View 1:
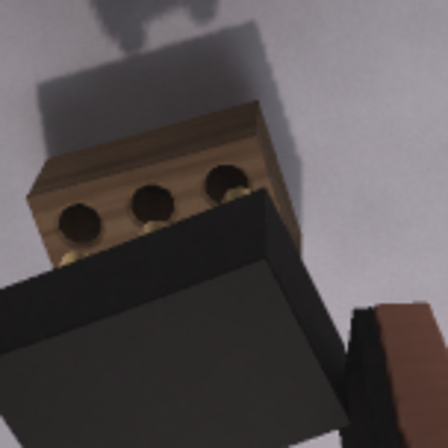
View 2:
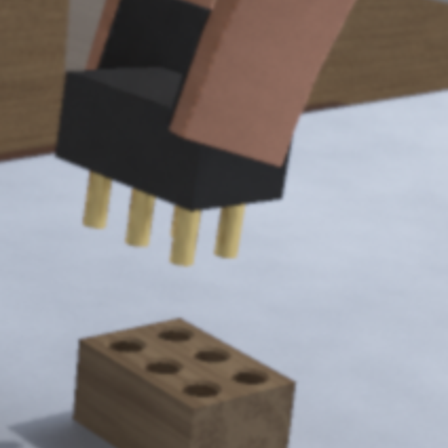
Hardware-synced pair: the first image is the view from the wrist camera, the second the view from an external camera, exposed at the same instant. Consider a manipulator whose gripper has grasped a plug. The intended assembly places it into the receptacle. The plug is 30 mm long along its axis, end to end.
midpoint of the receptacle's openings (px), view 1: (164, 240)
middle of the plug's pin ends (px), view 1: (176, 271)
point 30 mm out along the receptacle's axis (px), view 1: (142, 332)
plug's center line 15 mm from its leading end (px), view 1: (169, 330)
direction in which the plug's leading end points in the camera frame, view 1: [0.07, -0.22, 0.97]
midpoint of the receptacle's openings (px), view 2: (186, 360)
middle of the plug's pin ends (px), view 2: (159, 240)
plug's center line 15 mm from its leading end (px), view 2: (170, 166)
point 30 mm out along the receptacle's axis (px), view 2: (201, 217)
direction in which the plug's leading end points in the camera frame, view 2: [-0.18, 0.95, 0.24]
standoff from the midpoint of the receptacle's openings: 24 mm
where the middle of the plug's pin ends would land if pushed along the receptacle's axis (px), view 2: (148, 354)
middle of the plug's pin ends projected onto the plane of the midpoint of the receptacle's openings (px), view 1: (190, 203)
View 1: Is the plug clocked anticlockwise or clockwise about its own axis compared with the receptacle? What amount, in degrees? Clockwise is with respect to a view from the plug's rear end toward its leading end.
7 degrees anticlockwise
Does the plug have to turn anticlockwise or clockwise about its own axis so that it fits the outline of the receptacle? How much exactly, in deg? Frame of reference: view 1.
7 degrees clockwise
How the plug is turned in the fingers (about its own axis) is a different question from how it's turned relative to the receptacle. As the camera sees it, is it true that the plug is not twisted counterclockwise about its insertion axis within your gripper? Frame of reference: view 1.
No
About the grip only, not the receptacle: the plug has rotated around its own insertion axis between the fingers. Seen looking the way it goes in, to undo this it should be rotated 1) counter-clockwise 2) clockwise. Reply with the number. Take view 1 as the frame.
2
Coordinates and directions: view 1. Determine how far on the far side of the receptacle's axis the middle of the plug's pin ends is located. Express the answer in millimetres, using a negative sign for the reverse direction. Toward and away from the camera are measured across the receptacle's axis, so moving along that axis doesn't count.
-7
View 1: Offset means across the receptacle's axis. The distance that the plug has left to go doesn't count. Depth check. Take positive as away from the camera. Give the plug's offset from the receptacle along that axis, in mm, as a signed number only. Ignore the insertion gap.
-7
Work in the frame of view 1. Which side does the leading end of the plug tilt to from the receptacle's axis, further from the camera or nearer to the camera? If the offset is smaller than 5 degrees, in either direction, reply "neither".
neither
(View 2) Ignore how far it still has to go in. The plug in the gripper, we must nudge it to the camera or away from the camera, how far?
To the camera, 1 mm.
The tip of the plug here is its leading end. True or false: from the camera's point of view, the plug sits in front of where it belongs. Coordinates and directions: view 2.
False
